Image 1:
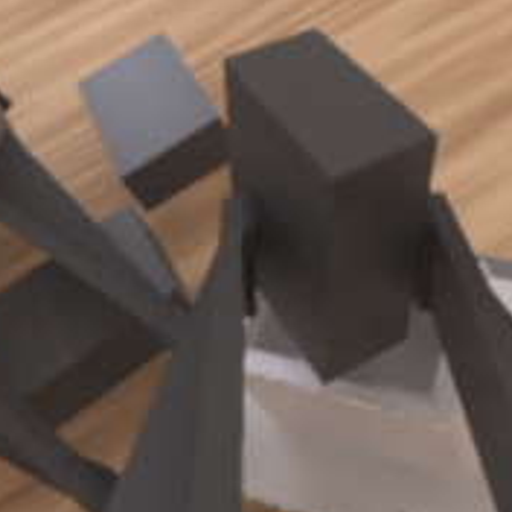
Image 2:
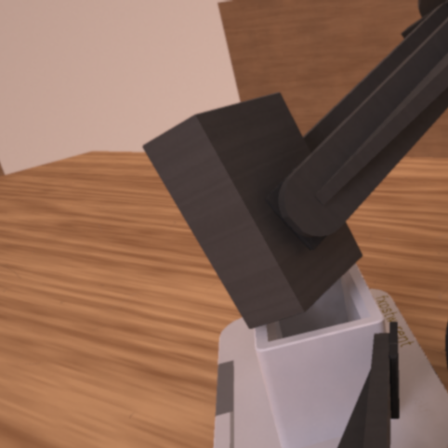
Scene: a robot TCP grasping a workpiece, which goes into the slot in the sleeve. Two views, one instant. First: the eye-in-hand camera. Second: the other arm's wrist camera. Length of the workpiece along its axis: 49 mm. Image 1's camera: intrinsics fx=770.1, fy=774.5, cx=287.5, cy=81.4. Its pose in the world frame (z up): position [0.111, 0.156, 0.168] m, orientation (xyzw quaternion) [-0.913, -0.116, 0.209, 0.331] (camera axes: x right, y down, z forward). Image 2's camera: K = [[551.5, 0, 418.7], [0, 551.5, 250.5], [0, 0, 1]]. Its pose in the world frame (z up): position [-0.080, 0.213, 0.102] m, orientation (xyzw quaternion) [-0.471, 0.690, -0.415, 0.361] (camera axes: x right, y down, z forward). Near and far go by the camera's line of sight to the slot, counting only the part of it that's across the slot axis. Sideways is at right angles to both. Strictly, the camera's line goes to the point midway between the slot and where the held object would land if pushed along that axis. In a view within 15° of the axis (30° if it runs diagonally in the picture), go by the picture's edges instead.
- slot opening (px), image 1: (351, 313)
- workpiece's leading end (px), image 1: (316, 297)
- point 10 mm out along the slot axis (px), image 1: (337, 288)
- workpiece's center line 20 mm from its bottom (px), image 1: (319, 223)
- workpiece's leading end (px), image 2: (310, 290)
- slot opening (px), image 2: (310, 294)
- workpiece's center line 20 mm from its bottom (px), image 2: (273, 222)
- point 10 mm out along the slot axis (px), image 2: (303, 261)
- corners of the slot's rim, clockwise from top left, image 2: (268, 277), (337, 262), (361, 315), (276, 335)
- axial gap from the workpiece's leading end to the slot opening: 4 mm
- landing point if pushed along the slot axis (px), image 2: (313, 304)
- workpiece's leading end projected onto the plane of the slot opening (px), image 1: (322, 306)
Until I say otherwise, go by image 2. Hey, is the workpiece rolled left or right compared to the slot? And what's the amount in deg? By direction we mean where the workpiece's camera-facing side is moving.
36° left
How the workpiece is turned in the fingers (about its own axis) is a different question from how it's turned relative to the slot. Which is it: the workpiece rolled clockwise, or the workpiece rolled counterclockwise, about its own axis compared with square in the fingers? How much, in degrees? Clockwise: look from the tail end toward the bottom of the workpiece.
28° counterclockwise
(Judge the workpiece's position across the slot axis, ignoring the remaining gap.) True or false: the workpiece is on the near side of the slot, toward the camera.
True
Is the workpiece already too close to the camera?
Yes
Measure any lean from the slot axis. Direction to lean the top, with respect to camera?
Toward the camera.
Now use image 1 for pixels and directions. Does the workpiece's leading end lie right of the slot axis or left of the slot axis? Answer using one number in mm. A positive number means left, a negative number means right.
4
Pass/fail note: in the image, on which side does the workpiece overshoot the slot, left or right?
Left
